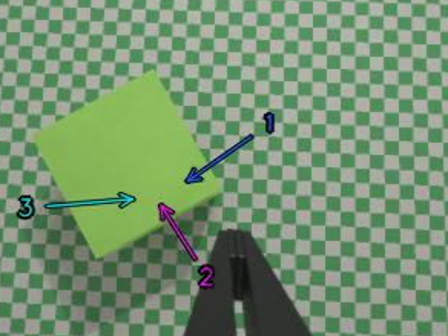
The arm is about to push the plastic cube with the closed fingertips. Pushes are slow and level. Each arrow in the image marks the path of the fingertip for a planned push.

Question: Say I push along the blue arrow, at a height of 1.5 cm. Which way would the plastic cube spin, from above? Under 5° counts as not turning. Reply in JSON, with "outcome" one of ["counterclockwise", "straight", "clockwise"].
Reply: {"outcome": "clockwise"}
